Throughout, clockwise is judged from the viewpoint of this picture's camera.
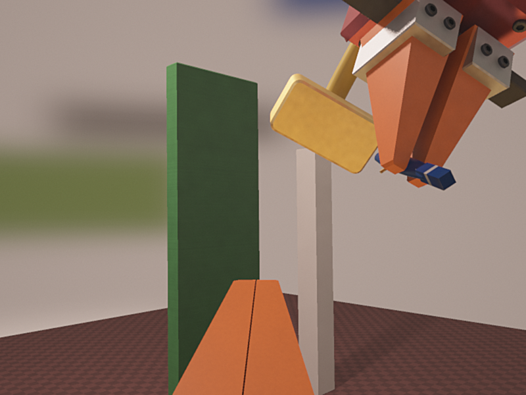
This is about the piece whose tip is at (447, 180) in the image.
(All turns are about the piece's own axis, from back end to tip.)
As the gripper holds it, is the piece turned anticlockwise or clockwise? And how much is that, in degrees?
Clockwise, 30°
